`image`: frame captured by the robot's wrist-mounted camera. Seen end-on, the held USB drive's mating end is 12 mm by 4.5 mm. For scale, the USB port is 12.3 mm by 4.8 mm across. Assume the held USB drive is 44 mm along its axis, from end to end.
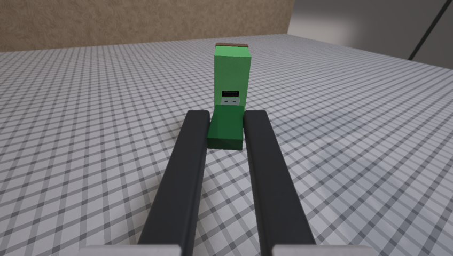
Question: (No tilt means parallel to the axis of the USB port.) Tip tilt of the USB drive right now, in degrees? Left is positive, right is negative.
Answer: -5°
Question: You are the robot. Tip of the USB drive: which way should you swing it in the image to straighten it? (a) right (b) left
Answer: b
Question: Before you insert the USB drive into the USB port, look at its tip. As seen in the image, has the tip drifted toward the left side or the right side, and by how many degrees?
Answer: The right side, 5 degrees
